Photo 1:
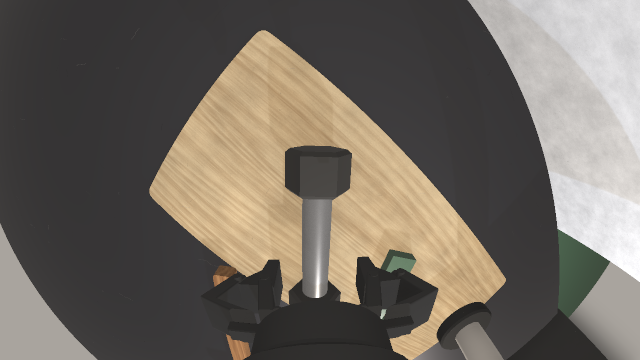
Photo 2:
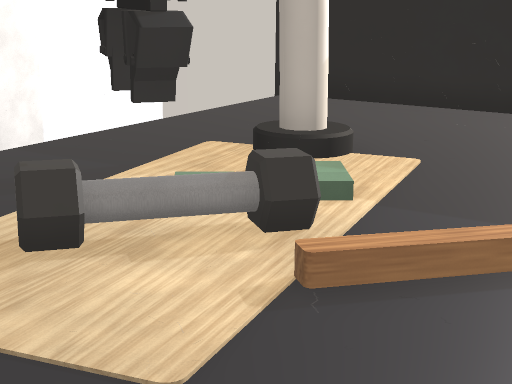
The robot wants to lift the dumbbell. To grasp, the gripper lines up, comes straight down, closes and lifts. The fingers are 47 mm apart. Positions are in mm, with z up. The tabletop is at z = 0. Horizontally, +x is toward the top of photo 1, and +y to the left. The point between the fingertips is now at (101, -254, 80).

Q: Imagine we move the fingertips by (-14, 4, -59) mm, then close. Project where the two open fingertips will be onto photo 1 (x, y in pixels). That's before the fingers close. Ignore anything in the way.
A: (286, 246) and (340, 244)

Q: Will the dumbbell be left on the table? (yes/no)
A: no

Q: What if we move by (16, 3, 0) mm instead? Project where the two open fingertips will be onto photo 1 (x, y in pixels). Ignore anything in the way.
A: (273, 252) and (352, 250)
